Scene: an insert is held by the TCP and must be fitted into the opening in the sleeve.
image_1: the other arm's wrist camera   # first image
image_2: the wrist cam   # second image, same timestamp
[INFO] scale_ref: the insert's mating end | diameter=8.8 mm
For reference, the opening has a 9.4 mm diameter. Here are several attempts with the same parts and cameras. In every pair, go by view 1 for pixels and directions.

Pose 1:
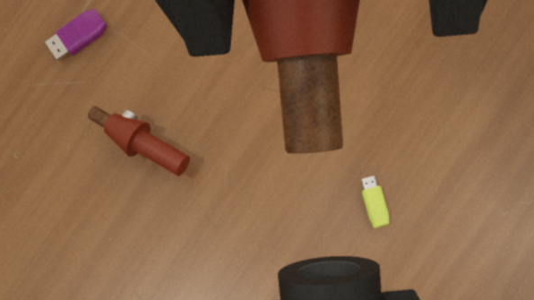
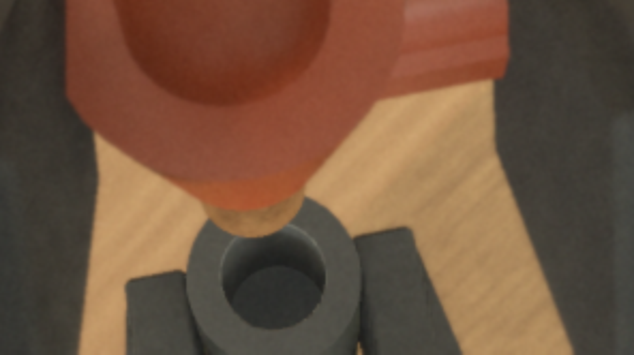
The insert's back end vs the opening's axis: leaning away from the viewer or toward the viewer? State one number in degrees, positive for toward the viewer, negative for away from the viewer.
0
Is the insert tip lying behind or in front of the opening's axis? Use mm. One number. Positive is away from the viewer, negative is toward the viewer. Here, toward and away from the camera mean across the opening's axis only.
2
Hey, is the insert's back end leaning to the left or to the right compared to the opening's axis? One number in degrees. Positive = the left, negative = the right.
0
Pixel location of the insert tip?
(314, 150)
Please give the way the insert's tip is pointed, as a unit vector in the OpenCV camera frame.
[0.09, 0.97, 0.23]
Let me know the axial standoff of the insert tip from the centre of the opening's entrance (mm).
18 mm

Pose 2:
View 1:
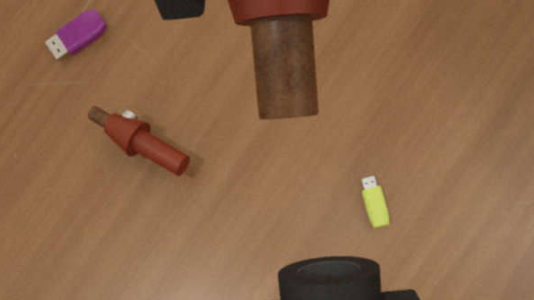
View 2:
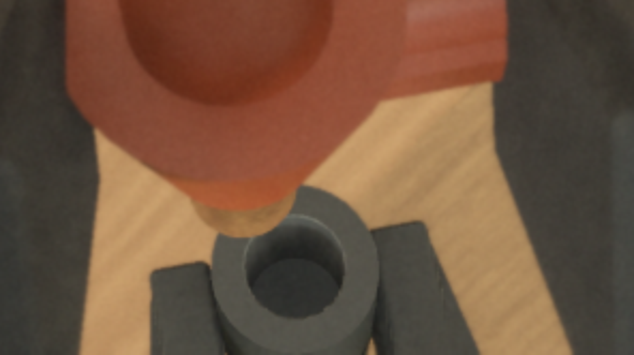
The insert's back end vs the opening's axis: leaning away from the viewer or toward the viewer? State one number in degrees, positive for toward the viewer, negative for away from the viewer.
0
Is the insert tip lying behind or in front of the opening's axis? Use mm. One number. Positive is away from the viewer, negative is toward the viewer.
0
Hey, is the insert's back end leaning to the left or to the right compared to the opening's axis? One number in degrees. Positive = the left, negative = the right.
-1
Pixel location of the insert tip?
(288, 117)
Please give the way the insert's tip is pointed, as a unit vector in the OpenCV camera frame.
[0.08, 0.97, 0.23]
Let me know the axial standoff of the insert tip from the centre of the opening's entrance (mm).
23 mm

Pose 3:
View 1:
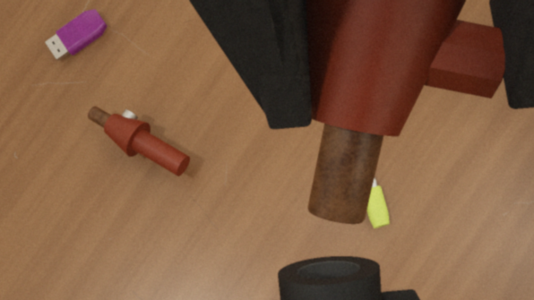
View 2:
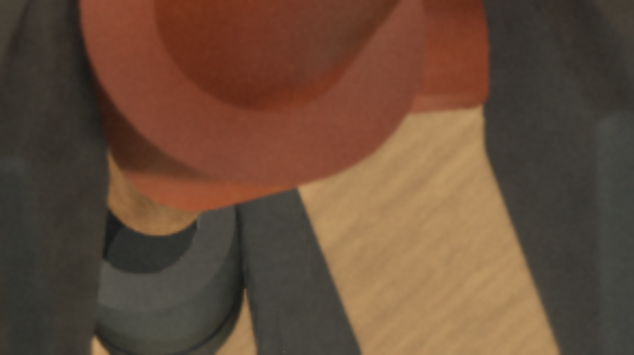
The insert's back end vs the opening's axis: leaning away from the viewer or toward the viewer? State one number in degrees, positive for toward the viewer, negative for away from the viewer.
3
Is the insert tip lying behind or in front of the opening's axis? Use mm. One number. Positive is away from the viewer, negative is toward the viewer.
0
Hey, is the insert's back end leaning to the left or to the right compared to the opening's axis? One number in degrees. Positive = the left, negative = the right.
-16
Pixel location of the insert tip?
(335, 215)
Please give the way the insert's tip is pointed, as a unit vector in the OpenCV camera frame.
[-0.19, 0.94, 0.27]
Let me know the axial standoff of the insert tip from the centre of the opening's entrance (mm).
8 mm
